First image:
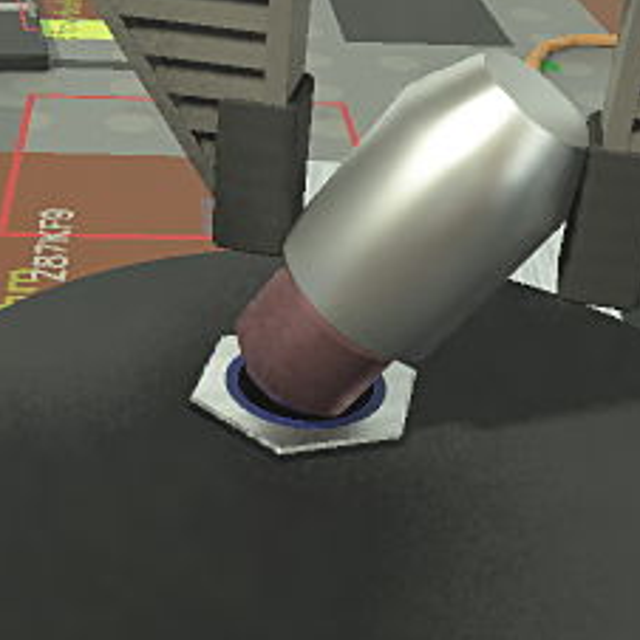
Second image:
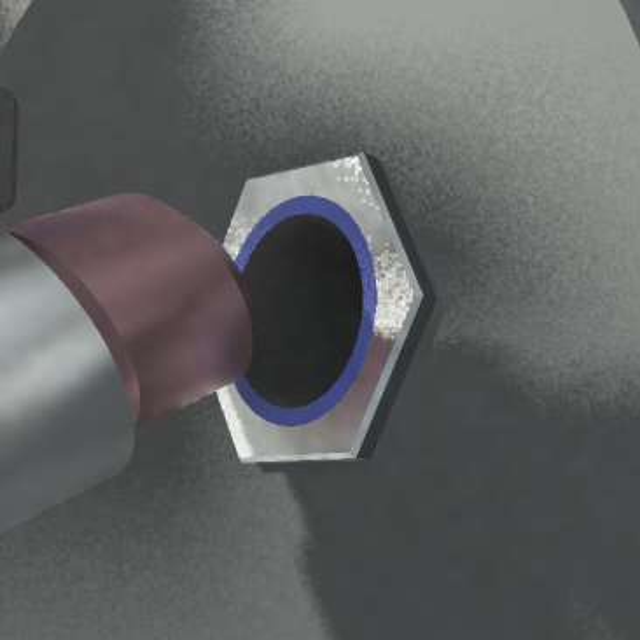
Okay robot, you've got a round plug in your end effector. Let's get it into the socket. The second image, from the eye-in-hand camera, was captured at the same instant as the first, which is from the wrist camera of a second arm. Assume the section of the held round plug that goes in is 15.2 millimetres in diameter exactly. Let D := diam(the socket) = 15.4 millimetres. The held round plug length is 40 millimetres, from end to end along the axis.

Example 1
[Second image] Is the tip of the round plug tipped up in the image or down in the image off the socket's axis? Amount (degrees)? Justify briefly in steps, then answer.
Tip at (199, 283)
10 mm back along its center line: (77, 330)
If it were straight, that would be at (56, 250)
The difference has a component of 73.6 px down in the image
At about 14.36 px/mm, that's 73.6 / 14.36 = 5.1 mm
Its tail end leans asin(5.1 / 10) = 31° that way, so its tip points up in the image
Answer: 31° up
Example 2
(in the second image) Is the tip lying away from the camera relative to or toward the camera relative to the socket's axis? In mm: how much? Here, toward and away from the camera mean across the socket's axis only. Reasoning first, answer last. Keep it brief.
The second image: tip at (199, 283), socket at (296, 311)
The first image: tip at (283, 372), socket at (305, 382)
Let g be the gap along the axis, d the offset away from the second image's camera, and s the offset downward in the second image
s ≈ -0.4 mm
In the second image it looks 6.8 mm out along the axis: 0.82 g + 0.58 d = 6.8
In the first image it looks 0.8 mm out along the axis: 0.84 g - 0.51 d - 0.21 s = 0.8
Solving: g = 4.3 mm, d = 5.7 mm
Answer: 5.7 mm away
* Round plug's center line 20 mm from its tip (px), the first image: (398, 248)
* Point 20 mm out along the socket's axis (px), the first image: (320, 223)
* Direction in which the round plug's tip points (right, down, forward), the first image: [-0.55, 0.62, 0.55]
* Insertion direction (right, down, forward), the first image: [-0.05, 0.84, 0.54]
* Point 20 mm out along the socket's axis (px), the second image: (3, 244)
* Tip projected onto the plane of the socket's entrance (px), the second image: (252, 296)
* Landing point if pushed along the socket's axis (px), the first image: (280, 405)
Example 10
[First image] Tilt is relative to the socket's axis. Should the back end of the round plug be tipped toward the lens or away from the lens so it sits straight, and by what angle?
Away from the lens, 6°
